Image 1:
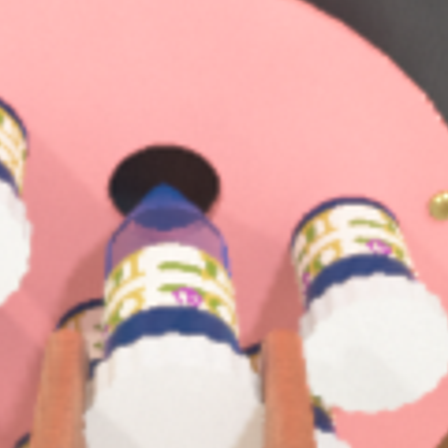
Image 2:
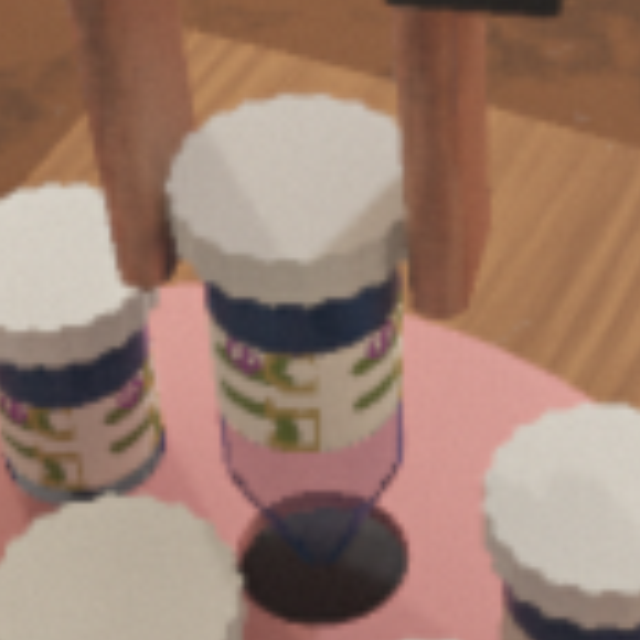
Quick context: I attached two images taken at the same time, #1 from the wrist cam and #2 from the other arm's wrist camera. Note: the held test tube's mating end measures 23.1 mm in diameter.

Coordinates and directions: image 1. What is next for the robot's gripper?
It's lined up and straight, so guide it straight in.
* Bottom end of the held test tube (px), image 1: (163, 197)
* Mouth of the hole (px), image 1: (164, 193)
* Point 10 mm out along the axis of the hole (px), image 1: (166, 221)
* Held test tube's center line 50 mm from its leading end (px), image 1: (172, 362)
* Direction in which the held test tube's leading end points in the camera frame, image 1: [-0.04, -0.60, 0.80]
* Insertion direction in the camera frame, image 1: [-0.05, -0.59, 0.80]
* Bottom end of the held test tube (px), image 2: (320, 549)
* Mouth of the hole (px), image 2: (322, 556)
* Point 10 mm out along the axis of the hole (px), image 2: (319, 508)
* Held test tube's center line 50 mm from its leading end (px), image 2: (302, 279)
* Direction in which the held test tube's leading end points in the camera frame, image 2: [0.04, 0.66, 0.75]
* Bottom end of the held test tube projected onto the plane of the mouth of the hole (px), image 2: (320, 556)
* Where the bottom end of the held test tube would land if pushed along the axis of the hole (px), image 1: (163, 193)
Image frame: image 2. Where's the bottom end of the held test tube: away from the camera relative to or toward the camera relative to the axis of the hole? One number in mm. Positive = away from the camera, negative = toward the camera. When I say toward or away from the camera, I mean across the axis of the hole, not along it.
0
